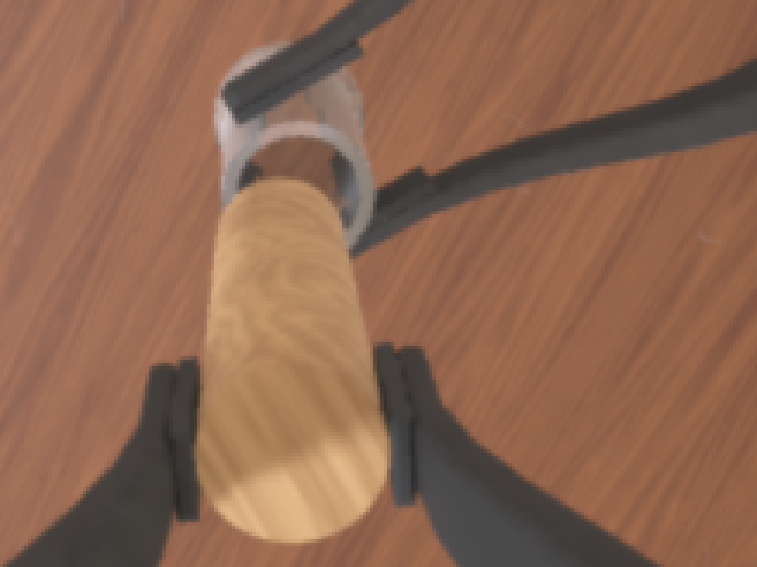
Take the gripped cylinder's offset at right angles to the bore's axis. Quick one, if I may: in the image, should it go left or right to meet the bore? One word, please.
right

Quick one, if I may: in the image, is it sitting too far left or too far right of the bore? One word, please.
left

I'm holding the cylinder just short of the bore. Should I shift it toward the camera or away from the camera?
I should shift it toward the camera.

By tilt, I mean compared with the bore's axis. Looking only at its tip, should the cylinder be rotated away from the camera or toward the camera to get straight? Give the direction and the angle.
Toward the camera, 6°
